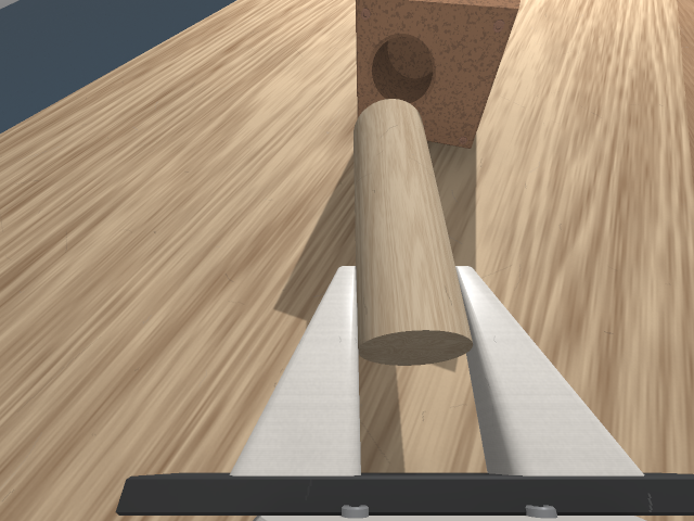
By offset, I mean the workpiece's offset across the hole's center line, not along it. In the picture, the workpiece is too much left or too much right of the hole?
Too much right
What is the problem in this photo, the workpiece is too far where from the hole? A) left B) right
B
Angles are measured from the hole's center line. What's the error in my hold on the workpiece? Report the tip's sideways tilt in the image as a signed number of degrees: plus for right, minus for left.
-19°
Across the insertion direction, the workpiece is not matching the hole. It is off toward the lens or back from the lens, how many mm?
Back from the lens, 2 mm.
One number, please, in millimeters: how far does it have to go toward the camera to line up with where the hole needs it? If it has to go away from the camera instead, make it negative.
+2 mm
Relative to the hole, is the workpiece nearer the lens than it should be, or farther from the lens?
Farther
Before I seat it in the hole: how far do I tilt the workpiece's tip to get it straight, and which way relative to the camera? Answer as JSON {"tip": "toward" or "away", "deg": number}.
{"tip": "toward", "deg": 8}
